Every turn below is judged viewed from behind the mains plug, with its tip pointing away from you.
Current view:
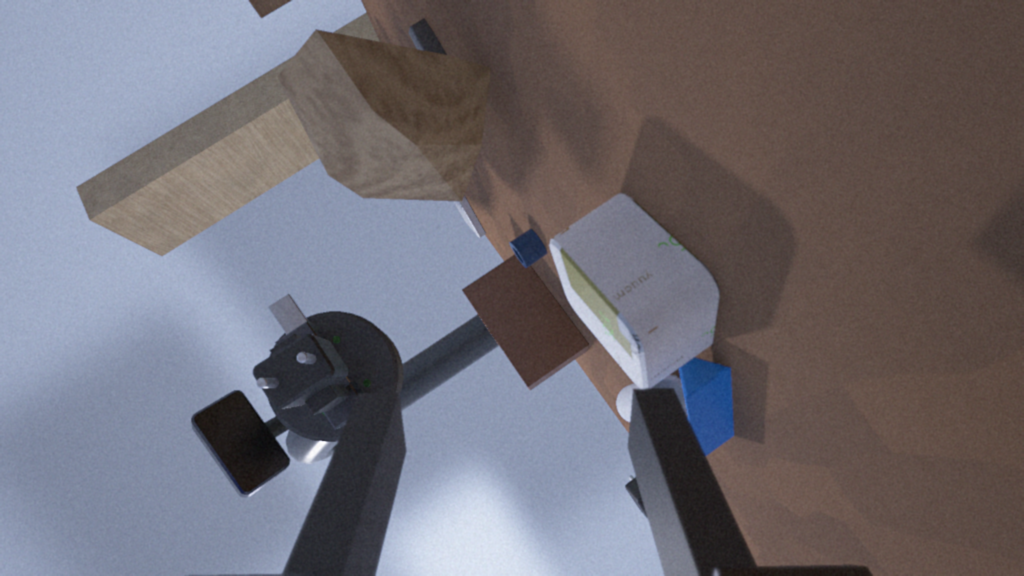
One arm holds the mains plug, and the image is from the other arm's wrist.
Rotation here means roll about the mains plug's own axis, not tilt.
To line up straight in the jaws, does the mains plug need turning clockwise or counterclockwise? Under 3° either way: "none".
none
